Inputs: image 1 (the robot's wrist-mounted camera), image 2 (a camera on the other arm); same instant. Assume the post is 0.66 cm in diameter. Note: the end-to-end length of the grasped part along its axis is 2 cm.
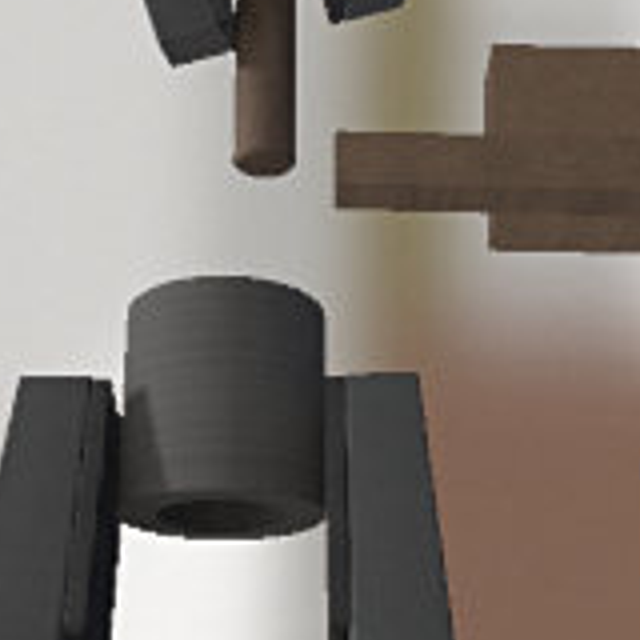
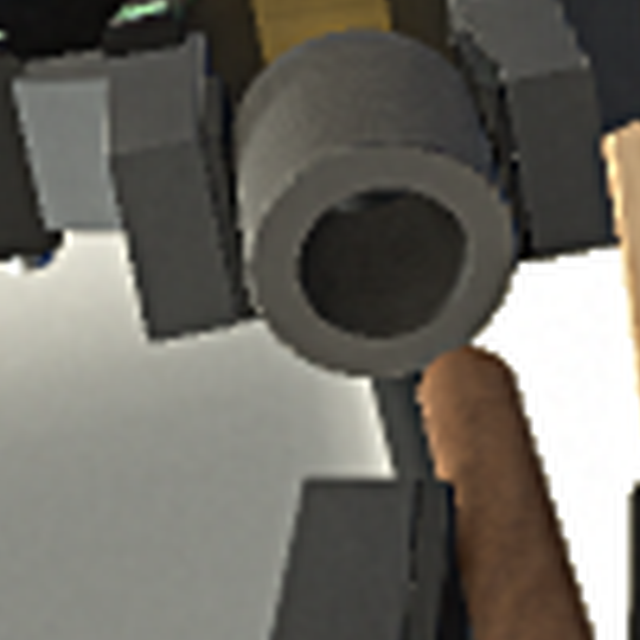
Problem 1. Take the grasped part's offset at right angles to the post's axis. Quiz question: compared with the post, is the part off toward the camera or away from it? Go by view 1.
Away from it

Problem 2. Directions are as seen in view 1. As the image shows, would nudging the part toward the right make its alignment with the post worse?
No

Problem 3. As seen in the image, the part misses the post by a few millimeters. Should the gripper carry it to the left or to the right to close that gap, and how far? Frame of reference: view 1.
To the right, 4 mm
